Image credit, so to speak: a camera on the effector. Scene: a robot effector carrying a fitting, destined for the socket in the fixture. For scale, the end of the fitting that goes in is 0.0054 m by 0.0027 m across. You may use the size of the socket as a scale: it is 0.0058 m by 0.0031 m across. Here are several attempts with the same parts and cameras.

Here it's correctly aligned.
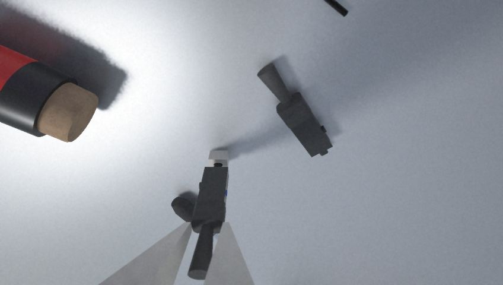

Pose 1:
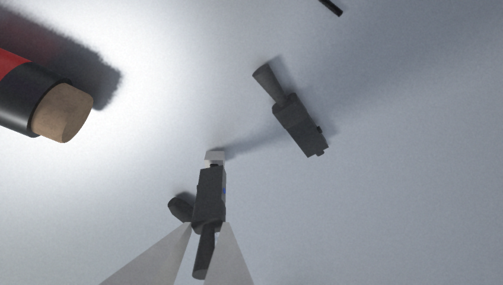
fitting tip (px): (214, 165)
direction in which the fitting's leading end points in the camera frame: [-0.06, -0.59, 0.80]
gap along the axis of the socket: 0.3 mm

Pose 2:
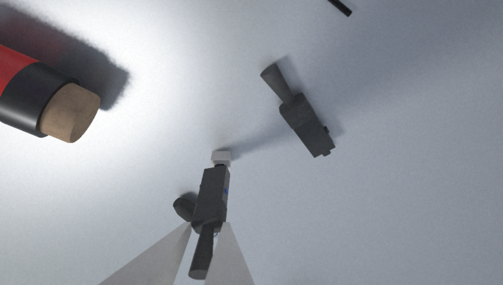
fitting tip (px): (218, 165)
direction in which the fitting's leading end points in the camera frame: [0.00, -0.60, 0.80]
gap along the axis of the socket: 0.2 mm

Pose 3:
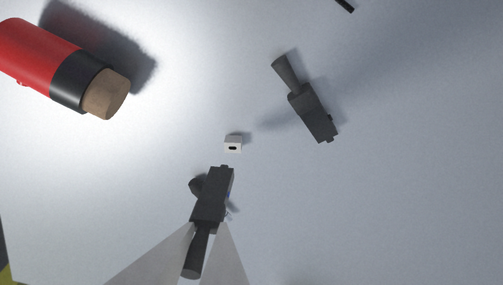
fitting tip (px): (224, 166)
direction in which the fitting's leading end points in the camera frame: [0.13, -0.59, 0.80]
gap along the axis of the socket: 20.2 mm
